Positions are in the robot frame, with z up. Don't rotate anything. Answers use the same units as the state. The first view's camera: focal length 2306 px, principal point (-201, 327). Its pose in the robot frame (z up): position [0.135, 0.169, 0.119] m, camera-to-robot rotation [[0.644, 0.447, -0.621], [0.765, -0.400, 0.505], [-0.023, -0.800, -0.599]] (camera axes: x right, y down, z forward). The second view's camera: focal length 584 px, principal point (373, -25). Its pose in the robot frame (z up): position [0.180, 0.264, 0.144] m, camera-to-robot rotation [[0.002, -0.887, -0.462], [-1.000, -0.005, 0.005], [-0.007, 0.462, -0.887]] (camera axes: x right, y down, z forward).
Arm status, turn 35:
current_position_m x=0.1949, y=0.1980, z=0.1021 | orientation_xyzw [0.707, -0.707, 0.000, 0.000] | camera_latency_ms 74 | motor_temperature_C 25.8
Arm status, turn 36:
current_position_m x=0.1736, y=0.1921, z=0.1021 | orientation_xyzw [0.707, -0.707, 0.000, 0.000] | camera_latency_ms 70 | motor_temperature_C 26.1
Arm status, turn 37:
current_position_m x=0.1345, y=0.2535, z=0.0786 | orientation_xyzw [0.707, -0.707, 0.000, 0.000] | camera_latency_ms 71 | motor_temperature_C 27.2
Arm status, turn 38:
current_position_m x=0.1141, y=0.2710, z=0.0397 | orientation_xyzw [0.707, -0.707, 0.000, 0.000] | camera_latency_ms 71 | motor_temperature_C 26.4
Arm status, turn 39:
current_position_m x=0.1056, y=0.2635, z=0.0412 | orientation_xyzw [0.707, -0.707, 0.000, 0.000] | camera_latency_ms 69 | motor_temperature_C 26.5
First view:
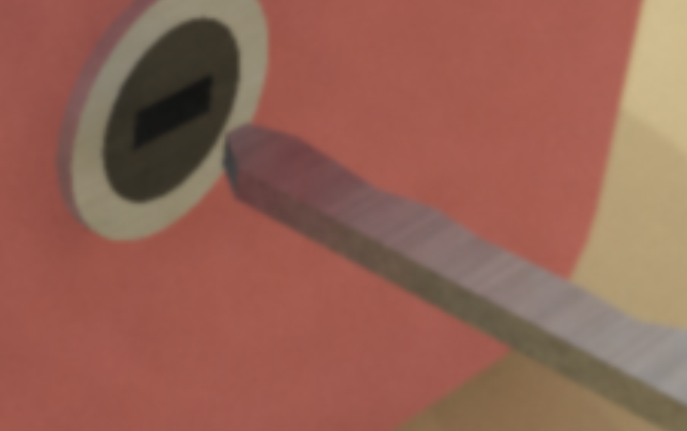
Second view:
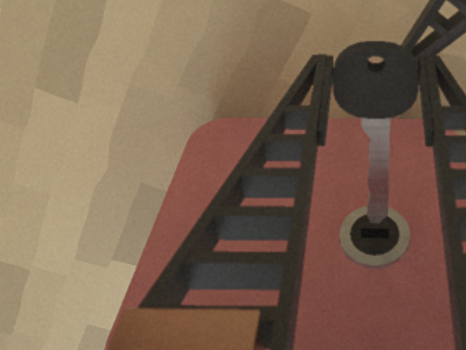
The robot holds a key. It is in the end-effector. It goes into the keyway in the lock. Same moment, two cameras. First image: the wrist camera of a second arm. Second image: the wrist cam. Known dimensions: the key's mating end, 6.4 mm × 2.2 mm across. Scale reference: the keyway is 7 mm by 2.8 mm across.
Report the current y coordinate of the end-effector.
0.2635 m

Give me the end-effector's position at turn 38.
x=0.1141, y=0.2710, z=0.0397

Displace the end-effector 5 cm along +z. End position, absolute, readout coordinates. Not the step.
x=0.1056, y=0.2635, z=0.0912

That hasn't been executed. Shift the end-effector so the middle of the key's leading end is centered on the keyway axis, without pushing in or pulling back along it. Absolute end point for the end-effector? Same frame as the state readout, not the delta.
x=0.1056, y=0.2635, z=0.0412
